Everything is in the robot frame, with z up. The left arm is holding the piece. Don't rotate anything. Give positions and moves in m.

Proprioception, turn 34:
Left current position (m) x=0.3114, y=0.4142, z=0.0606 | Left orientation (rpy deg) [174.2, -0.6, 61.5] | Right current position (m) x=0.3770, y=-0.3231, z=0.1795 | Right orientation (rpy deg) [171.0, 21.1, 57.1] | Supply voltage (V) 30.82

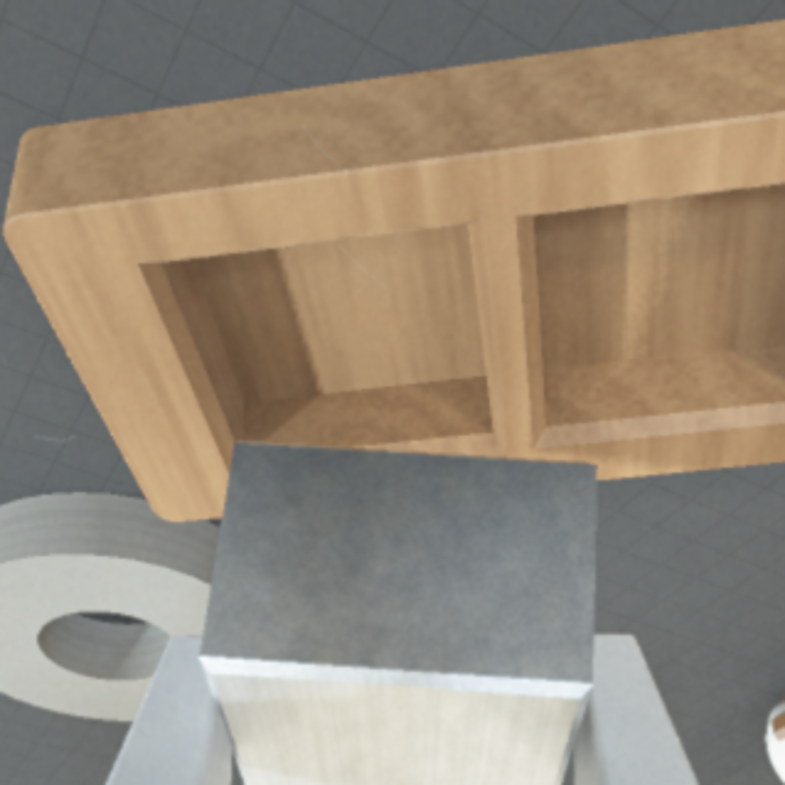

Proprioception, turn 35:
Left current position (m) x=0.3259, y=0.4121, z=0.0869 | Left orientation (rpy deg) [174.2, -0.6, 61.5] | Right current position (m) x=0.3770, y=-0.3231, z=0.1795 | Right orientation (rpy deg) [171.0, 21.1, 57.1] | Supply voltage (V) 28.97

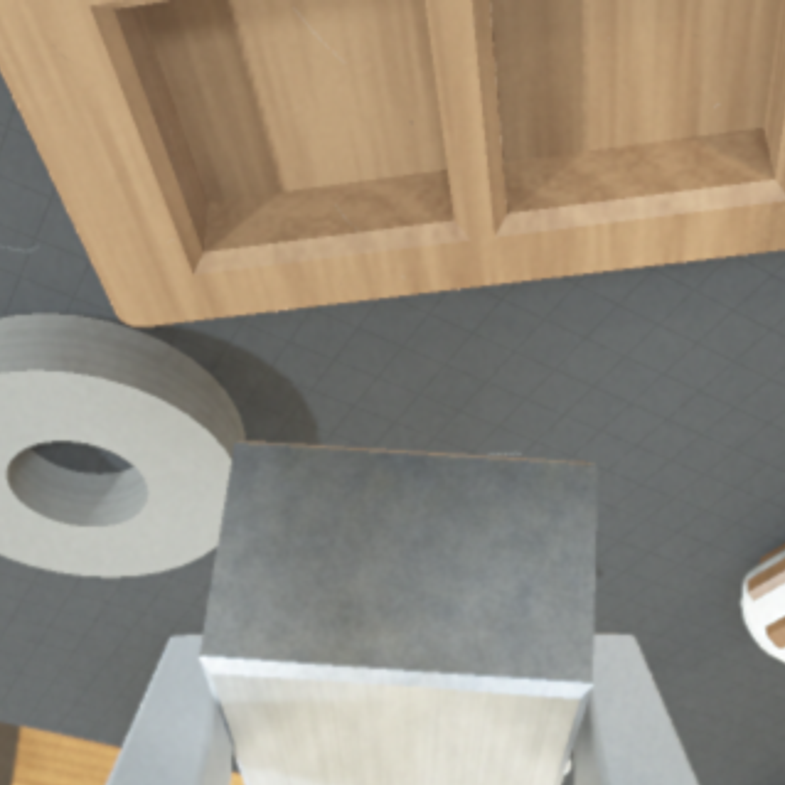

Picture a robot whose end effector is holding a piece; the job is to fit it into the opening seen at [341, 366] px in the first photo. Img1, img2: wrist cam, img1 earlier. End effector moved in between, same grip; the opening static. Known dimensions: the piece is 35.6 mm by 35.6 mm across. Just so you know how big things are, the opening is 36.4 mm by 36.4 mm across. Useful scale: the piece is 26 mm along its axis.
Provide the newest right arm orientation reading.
[171.0, 21.1, 57.1]

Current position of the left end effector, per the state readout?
x=0.3259, y=0.4121, z=0.0869
